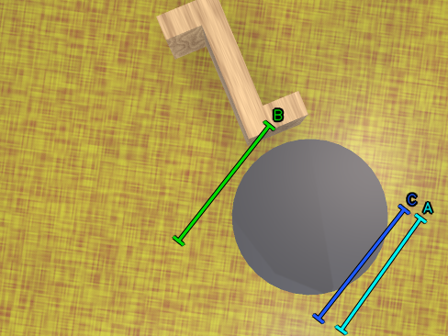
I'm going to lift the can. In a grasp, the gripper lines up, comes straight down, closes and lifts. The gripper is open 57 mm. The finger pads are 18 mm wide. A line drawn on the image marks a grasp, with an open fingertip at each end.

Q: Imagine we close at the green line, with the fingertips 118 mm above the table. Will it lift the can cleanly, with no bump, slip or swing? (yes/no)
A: no
